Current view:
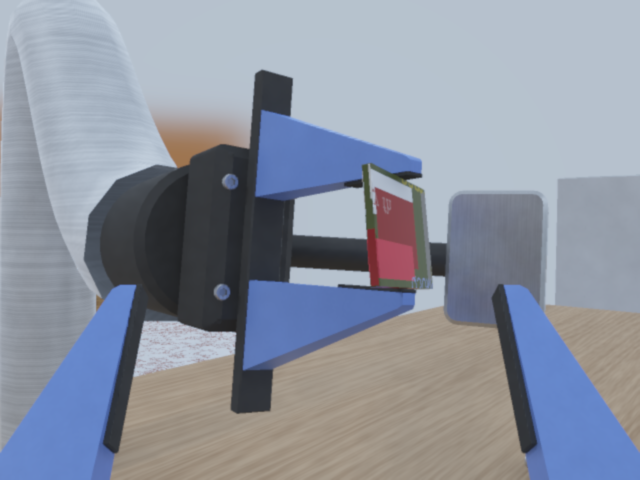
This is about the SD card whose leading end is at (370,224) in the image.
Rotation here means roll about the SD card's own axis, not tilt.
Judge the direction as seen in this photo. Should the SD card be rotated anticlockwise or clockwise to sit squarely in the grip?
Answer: Clockwise
